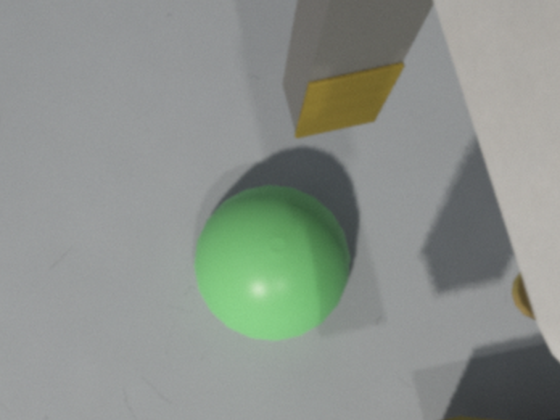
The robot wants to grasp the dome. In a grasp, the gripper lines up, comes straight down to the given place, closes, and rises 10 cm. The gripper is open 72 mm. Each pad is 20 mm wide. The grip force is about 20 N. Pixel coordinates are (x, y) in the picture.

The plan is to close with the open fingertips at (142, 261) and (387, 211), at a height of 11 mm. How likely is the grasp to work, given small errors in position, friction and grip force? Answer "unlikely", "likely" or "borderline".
borderline
